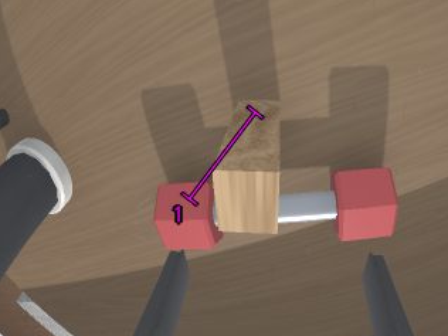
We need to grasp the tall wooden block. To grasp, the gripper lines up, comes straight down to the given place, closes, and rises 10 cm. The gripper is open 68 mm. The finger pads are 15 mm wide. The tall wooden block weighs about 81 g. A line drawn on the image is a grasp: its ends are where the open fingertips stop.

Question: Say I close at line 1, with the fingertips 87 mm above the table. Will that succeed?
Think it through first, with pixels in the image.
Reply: Open fingertips: (189, 198) and (255, 112)
Way in: clear.
The fingers overlap it by 19 mm from their tips.
They only catch its edge, so the first finger pushes it aside.
Answer: No
